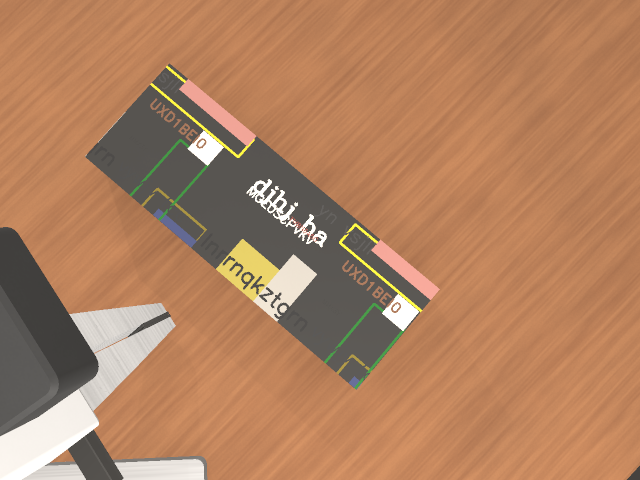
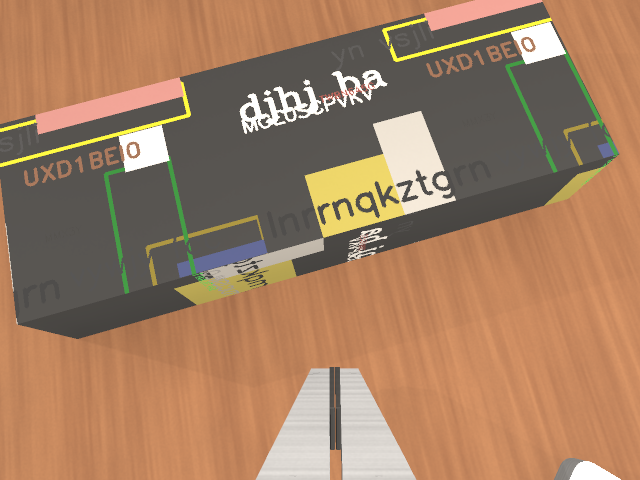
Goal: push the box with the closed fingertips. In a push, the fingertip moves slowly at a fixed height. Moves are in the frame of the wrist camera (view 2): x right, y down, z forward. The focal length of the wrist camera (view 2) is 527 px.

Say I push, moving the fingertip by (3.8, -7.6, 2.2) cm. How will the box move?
It slides, and turns counterclockwise by about 20° (seen from above).

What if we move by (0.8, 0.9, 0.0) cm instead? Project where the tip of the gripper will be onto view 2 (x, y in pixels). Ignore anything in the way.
(358, 414)

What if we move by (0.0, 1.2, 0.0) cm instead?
(334, 425)

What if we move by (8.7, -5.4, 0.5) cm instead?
(600, 215)

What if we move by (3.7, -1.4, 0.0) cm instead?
(452, 341)

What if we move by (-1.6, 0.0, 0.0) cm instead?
(282, 386)

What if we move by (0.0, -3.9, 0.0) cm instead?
(334, 263)

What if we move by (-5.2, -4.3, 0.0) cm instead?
(171, 250)
